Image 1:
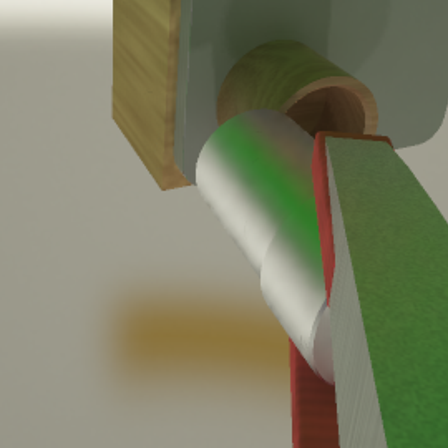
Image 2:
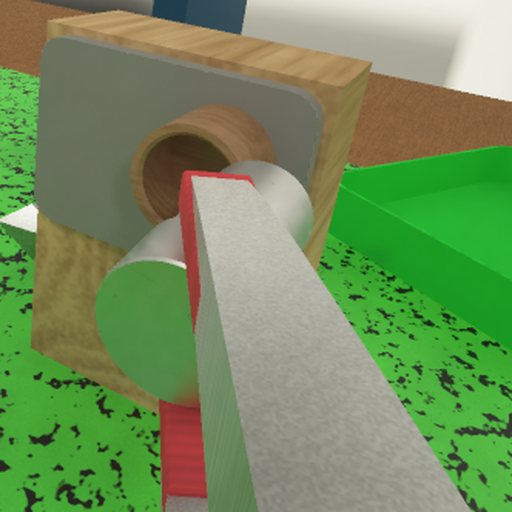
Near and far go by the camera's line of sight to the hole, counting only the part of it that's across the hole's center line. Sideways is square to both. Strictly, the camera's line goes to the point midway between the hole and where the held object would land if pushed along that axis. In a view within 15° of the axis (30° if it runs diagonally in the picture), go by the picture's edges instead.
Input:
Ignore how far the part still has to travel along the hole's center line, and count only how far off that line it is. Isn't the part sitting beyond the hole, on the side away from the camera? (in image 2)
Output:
No

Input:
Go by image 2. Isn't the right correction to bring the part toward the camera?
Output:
No

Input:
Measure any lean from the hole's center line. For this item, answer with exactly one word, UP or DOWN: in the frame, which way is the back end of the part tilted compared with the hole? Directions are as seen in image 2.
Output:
DOWN

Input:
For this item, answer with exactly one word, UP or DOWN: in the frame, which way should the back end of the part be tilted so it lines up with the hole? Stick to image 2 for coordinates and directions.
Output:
UP

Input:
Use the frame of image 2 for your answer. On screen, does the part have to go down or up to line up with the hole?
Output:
Up

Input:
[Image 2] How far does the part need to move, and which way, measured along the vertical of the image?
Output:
17 mm toward the top

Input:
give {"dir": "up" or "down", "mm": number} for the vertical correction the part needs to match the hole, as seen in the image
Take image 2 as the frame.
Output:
{"dir": "up", "mm": 17}
